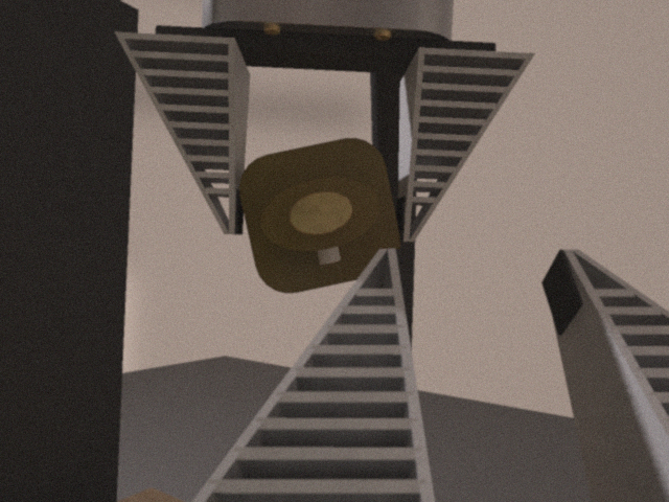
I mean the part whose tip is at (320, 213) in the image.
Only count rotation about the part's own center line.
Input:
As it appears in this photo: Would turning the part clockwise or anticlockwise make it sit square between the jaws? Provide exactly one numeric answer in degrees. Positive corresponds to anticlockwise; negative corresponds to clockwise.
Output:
-14.3

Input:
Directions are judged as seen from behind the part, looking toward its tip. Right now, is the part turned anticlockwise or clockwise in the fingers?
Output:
clockwise

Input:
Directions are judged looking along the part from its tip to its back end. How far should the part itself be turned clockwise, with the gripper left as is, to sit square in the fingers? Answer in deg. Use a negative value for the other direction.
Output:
14.3

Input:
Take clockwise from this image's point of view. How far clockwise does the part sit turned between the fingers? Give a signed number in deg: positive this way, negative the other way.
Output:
-14.3
